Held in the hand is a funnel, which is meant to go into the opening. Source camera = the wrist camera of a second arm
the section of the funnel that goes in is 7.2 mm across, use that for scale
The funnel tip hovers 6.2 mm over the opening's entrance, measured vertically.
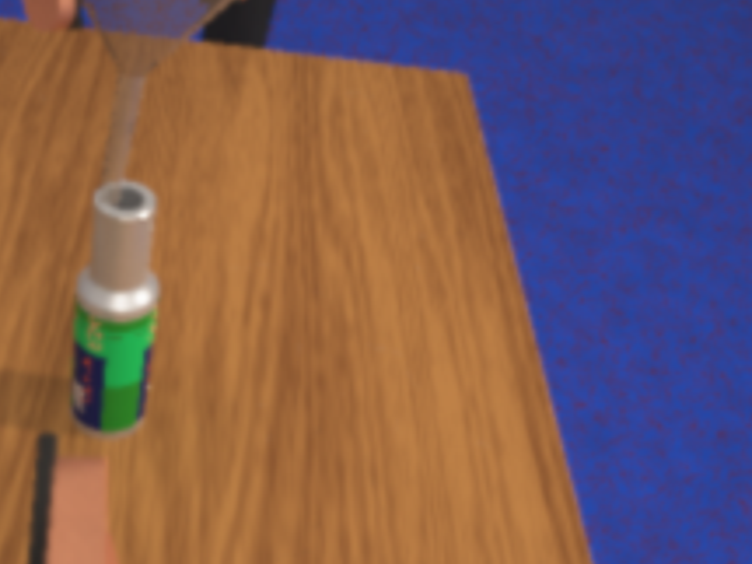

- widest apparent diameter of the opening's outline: 39 px
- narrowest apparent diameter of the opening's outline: 23 px
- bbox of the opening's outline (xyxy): [105, 186, 144, 210]
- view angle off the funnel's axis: 60.3 deg
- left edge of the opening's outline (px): [105, 196]
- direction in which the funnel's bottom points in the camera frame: [-0.17, 0.78, 0.60]

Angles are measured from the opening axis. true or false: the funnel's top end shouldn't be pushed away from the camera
true

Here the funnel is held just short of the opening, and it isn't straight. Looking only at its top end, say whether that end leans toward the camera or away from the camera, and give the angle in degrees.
Away from the camera, 6.5°
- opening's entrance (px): [125, 198]

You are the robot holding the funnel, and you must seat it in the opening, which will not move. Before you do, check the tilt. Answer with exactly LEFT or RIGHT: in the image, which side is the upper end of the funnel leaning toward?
RIGHT

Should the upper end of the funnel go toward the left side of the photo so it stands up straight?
Yes
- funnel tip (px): [108, 200]

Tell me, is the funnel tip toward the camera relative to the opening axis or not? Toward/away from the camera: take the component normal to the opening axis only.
yes
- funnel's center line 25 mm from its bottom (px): [123, 117]
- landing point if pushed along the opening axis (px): [107, 218]
